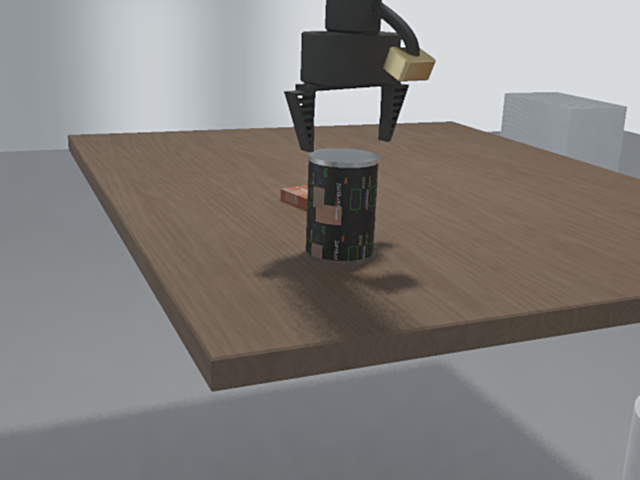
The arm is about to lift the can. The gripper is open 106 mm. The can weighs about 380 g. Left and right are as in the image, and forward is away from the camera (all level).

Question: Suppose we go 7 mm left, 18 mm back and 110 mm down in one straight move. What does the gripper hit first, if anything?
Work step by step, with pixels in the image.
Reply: Path of the gripper's tip: (347, 145) to (336, 247)
Height above the table: 116 mm to 7 mm
After 70 mm, the body of the gripper hits the can at (314, 158).
Answer: The can
